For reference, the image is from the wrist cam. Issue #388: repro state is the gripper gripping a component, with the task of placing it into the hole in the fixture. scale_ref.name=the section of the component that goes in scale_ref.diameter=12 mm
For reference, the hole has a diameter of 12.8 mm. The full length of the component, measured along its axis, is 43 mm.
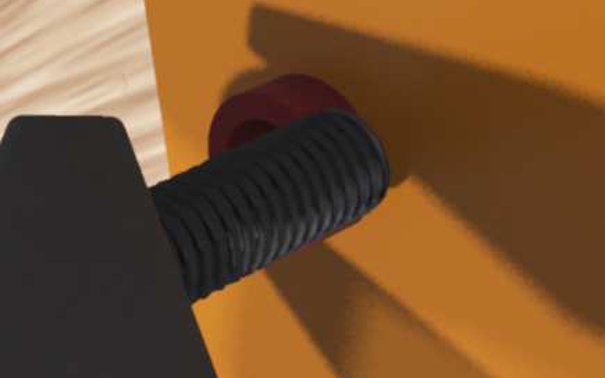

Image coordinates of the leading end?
x=346, y=159
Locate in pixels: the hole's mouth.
x=266, y=173
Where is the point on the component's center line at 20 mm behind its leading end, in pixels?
x=208, y=226
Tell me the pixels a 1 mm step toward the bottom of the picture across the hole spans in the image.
8.9
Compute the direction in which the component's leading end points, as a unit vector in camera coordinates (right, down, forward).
[0.79, -0.31, 0.53]
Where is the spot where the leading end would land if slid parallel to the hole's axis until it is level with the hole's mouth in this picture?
x=348, y=158
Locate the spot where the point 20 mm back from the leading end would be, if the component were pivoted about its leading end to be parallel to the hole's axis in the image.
x=206, y=225
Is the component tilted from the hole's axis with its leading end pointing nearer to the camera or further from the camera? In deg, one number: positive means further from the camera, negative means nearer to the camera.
0.5
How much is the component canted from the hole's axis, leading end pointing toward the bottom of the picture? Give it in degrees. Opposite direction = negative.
-0.6
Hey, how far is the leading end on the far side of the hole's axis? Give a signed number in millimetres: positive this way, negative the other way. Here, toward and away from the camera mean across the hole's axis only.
-12.7
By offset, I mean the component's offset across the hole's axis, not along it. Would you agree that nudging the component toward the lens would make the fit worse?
Yes
